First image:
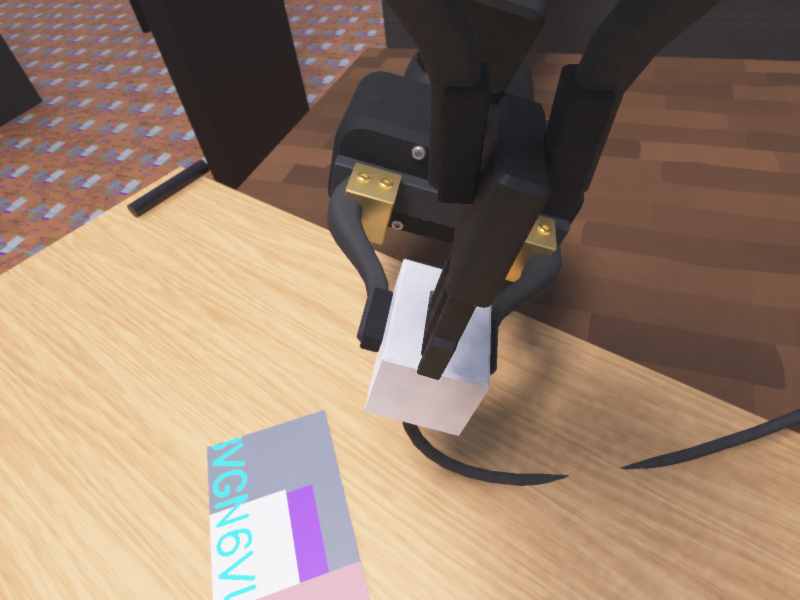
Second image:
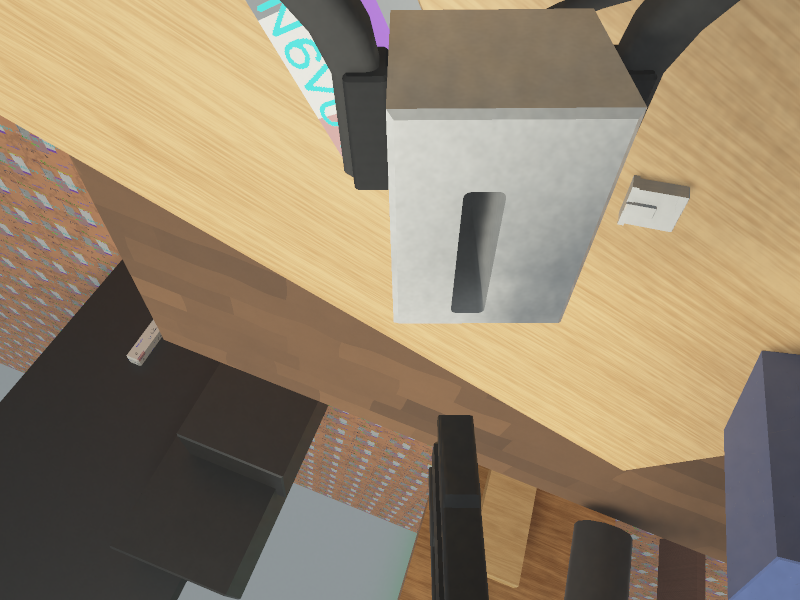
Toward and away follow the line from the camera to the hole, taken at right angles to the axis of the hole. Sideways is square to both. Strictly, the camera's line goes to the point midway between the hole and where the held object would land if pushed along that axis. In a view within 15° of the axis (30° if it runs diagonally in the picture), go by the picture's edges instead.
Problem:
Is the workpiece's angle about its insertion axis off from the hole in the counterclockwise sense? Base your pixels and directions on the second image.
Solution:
No.
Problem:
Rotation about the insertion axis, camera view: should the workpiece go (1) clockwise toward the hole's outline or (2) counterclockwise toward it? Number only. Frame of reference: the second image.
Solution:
2
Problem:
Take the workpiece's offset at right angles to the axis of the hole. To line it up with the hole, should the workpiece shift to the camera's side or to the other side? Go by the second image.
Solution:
the camera's side
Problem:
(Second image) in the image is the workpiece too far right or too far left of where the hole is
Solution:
too far left
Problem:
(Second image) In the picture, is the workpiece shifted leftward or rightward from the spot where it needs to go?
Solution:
It's shifted leftward.
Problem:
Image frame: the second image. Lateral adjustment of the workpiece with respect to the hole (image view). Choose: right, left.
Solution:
Right
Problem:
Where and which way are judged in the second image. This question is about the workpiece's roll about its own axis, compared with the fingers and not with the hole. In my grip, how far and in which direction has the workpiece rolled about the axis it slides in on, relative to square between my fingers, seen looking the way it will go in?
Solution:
6° clockwise
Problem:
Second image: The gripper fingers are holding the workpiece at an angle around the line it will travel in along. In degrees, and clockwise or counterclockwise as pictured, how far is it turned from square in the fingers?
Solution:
6 degrees, clockwise
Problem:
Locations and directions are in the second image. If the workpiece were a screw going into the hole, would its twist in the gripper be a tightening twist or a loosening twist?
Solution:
It would be a tightening twist of 6 degrees.
